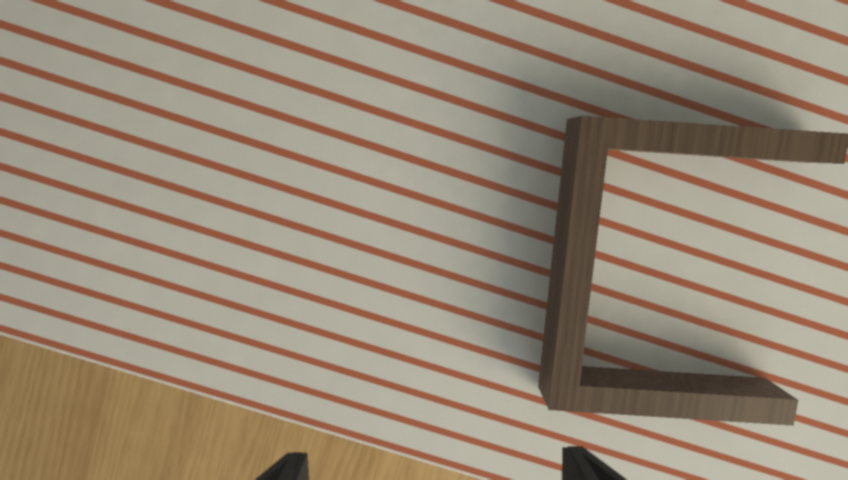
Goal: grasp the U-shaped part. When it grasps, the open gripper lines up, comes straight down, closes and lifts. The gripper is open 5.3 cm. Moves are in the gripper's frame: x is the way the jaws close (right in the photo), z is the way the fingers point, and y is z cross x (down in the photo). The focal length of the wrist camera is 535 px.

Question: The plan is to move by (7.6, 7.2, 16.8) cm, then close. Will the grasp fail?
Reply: Yes

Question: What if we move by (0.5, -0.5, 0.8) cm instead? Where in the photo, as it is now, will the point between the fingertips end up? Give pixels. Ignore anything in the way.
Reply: (457, 428)

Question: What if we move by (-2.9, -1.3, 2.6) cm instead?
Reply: (319, 365)
